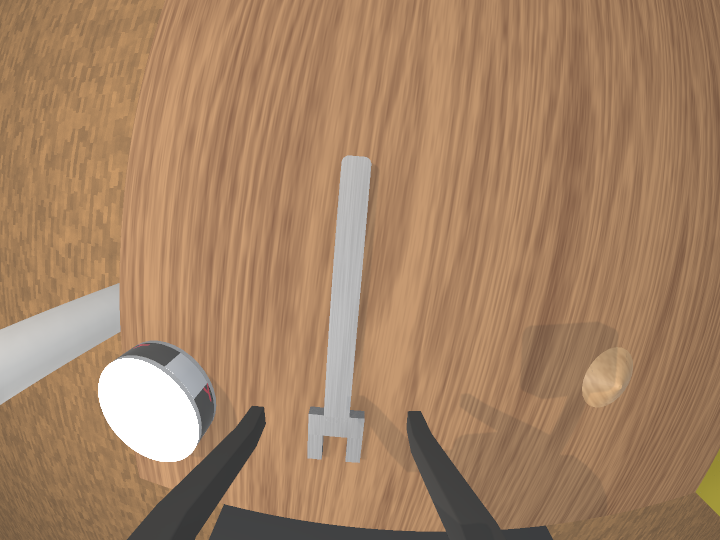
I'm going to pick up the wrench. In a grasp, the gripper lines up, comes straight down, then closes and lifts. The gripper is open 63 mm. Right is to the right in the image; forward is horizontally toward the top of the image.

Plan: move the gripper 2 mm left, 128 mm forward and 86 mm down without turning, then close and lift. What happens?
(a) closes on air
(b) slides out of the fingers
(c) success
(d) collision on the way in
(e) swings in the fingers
a

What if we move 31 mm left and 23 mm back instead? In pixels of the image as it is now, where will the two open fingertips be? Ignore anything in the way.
[210, 448] and [337, 460]

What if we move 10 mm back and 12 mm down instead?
[272, 419] and [403, 423]

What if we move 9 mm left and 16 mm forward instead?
[242, 382] and [388, 388]

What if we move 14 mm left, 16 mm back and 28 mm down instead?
[255, 411] and [373, 417]
